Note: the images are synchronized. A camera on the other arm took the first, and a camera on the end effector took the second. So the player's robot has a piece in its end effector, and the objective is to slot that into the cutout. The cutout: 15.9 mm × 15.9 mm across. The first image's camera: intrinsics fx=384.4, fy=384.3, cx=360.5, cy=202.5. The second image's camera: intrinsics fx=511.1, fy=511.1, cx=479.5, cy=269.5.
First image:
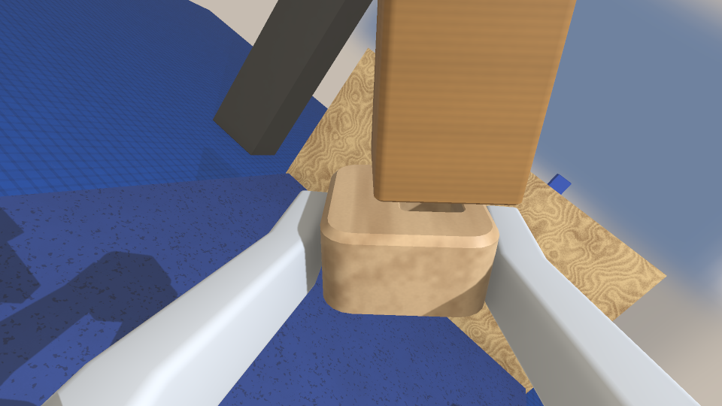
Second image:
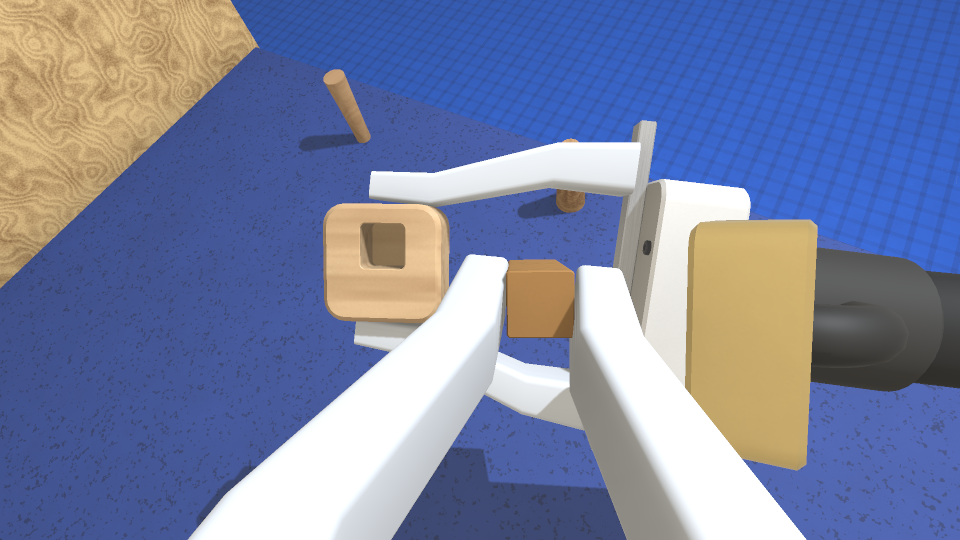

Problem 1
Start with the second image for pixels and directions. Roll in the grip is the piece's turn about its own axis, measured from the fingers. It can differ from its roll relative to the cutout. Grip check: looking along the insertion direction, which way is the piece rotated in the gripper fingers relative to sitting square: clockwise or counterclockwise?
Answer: Counterclockwise

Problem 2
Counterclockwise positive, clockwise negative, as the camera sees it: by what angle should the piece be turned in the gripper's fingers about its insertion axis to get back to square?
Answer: -6.0°

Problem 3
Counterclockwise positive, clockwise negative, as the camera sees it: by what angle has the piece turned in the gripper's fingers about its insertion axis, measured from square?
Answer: 6.0°

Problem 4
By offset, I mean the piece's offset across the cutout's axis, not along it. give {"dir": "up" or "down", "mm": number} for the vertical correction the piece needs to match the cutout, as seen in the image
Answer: {"dir": "up", "mm": 9}

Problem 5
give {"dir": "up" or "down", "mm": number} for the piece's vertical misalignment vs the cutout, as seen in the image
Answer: {"dir": "down", "mm": 9}

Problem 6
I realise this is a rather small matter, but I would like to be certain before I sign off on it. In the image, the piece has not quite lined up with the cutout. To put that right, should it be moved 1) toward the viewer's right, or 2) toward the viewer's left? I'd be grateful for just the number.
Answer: 2

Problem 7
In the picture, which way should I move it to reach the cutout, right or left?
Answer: left

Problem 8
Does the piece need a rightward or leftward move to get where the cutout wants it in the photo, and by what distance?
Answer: Leftward, 52 mm
